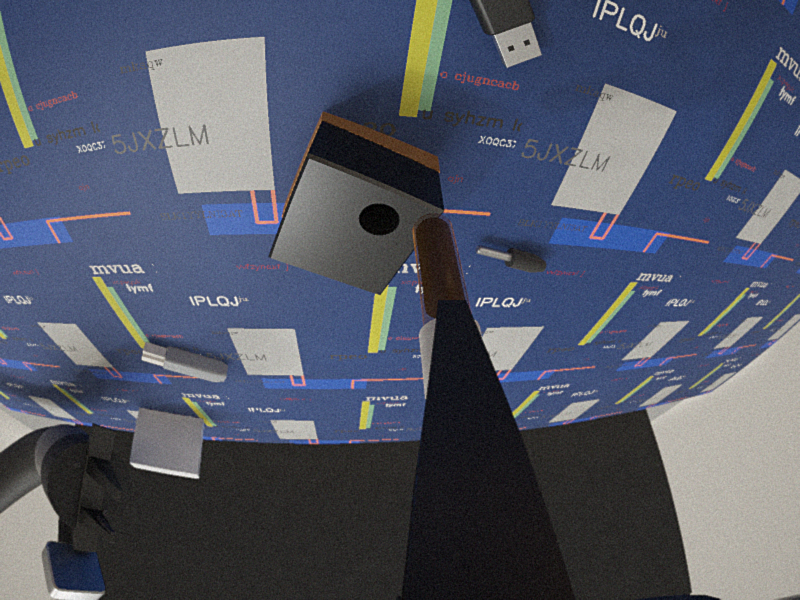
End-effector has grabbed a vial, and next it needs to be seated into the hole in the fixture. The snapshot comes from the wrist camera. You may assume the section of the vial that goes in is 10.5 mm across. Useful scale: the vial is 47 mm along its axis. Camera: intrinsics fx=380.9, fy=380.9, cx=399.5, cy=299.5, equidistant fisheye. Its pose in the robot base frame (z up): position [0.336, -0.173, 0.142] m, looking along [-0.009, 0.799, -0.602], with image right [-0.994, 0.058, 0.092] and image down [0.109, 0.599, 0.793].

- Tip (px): (432, 227)
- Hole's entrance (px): (379, 219)
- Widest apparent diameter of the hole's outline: 41 px
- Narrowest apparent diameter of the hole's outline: 32 px
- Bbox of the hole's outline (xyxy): [358, 203, 399, 235]
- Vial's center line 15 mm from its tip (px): (439, 269)
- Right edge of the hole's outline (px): (399, 219)
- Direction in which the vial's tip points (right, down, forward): [-0.05, -0.78, 0.62]
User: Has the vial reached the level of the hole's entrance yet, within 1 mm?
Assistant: No
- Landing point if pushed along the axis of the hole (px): (430, 205)
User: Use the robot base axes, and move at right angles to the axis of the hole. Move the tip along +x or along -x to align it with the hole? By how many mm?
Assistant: +x, 14.7 mm
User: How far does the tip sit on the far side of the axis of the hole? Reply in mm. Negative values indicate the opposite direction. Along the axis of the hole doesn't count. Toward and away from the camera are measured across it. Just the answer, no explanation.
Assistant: -5.0
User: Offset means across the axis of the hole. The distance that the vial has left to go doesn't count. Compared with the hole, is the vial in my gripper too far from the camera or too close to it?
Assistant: It's too close to the camera.
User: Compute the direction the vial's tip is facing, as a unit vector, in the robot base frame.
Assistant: [-0.04, 0.03, -1.00]
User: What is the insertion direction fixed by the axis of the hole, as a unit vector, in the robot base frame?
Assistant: [-0.09, 0.06, -0.99]
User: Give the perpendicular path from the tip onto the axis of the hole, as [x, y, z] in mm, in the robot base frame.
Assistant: [14.7, 4.4, -1.1]
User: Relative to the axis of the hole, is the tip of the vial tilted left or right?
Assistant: Left
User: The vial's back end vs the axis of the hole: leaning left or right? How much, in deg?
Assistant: Right, 3.3 deg
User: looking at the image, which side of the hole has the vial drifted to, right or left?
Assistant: right
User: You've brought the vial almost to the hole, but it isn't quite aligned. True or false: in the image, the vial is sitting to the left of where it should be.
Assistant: False
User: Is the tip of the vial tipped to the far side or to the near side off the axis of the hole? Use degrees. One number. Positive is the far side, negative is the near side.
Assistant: -1.6
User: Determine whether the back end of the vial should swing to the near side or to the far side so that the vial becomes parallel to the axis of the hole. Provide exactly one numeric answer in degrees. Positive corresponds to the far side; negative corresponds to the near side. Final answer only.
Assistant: -1.6
